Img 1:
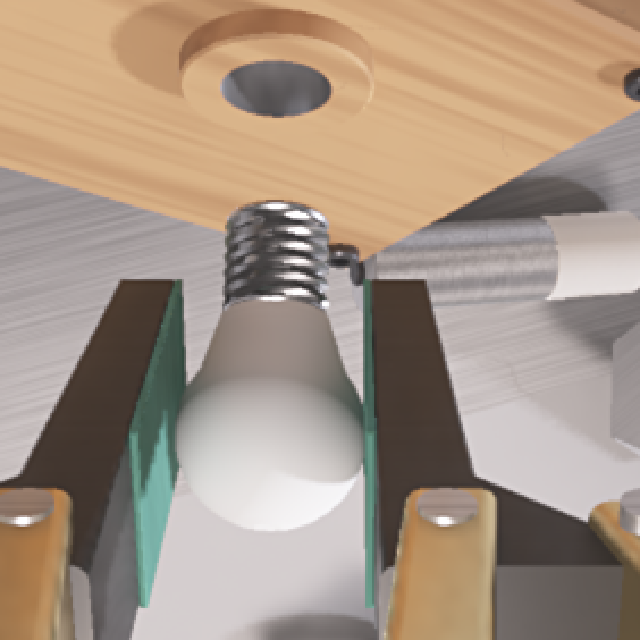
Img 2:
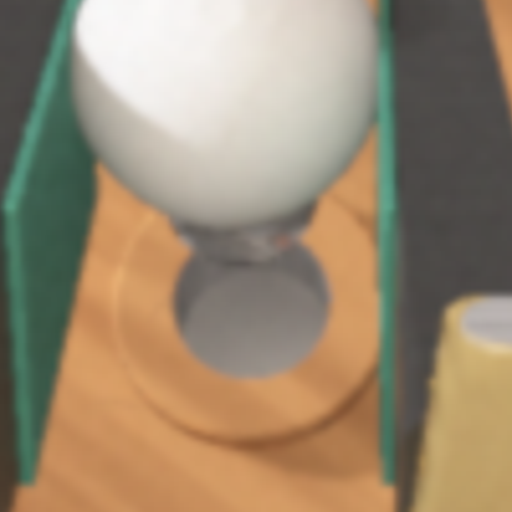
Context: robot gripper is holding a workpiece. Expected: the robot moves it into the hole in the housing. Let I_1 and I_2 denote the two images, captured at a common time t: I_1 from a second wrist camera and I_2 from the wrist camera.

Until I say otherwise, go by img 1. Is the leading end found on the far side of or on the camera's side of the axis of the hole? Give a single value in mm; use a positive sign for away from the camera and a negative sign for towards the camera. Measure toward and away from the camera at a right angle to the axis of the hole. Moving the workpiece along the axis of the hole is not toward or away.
3.8
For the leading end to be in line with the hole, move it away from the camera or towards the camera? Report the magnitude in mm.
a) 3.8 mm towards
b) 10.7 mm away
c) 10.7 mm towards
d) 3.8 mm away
a
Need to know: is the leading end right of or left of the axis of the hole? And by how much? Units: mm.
0.5 mm right
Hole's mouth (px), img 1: (276, 89)
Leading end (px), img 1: (277, 221)
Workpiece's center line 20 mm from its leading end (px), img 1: (272, 388)
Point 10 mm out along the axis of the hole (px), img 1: (274, 167)
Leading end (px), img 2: (240, 195)
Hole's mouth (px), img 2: (251, 301)
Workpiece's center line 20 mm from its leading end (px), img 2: (230, 97)
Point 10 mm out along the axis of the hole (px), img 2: (246, 263)
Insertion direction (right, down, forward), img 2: [0.00, 0.40, 0.91]
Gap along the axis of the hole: 14.8 mm
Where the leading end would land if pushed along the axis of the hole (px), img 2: (249, 255)
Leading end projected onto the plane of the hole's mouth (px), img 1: (280, 106)
